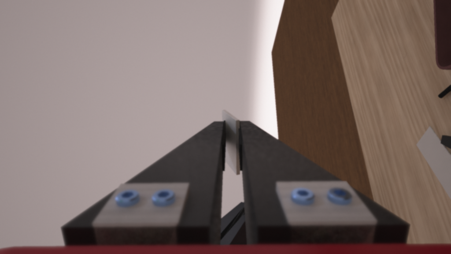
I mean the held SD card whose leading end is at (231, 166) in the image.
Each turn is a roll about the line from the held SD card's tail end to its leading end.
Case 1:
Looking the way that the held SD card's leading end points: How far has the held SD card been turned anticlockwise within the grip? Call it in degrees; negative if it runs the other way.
19
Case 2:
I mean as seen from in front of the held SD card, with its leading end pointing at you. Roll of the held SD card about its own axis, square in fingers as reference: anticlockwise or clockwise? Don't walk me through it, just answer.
Clockwise
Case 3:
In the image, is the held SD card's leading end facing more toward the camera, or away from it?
Away
